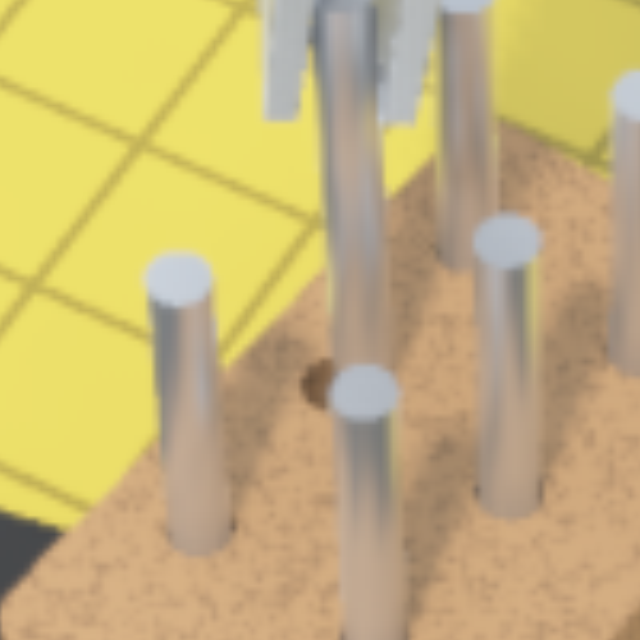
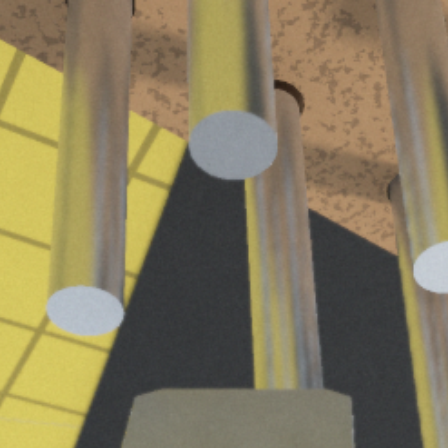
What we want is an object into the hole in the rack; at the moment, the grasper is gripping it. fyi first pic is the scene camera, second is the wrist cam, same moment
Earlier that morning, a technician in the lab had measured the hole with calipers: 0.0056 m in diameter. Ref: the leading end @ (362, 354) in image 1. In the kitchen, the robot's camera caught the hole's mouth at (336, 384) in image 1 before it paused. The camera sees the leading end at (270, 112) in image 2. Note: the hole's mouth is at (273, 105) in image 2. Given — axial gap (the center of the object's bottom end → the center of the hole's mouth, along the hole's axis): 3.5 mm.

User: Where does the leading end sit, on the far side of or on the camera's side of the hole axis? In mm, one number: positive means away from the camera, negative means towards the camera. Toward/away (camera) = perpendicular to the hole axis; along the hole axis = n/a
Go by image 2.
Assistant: -2

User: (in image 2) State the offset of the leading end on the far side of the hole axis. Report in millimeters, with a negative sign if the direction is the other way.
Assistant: -2

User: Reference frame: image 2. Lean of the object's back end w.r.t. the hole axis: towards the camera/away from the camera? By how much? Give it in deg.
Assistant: 0.6 degrees away

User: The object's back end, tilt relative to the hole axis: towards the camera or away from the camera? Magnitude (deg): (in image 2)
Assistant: 0.6 degrees away

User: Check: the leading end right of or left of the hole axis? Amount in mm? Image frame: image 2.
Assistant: 0 mm
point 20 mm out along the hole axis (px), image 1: (328, 230)
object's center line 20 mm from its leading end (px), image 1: (353, 199)
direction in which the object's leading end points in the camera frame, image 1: [-0.01, 0.57, 0.82]
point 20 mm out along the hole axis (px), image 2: (284, 274)
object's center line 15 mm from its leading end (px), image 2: (279, 242)
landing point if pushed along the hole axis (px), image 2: (268, 85)
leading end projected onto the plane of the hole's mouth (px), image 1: (363, 380)
